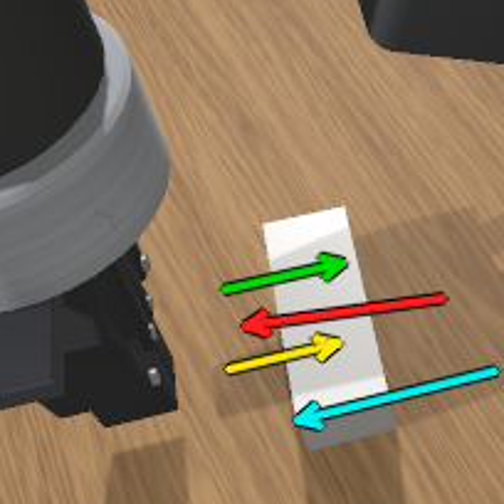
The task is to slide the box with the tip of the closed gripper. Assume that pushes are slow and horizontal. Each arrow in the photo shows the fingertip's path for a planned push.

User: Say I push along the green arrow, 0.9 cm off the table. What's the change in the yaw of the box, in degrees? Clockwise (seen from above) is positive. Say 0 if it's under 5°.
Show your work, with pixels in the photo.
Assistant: The push goes from (225, 289) to (342, 263).
In the photo, it goes mostly right.
The center of mass is at (327, 323). Projected to the push's height, it's at (329, 327).
The push's line passes above the center of mass.
Pushing right, above the center of mass, turns it clockwise.
Answer: 41
